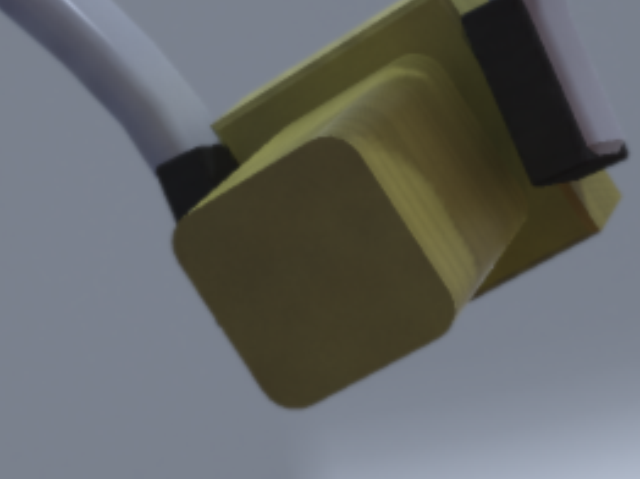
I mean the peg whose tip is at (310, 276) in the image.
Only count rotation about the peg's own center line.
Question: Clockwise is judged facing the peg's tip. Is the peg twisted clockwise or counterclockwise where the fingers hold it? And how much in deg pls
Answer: Counterclockwise, 5°
